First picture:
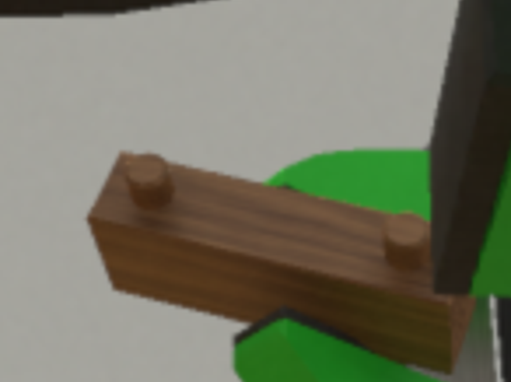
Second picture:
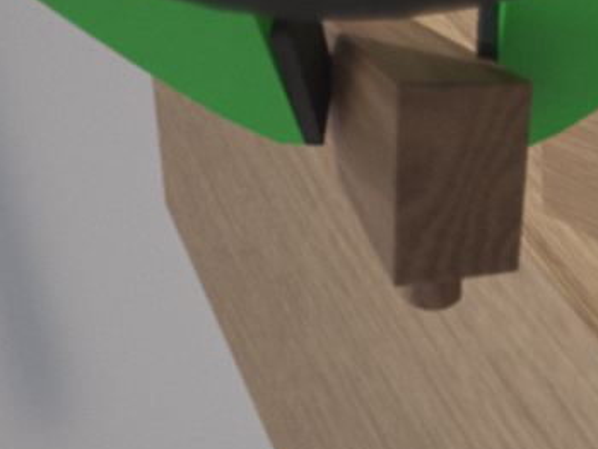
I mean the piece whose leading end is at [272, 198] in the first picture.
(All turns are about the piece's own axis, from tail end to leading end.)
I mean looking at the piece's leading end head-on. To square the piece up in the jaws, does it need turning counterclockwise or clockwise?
Counterclockwise
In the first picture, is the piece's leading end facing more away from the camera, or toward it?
Toward
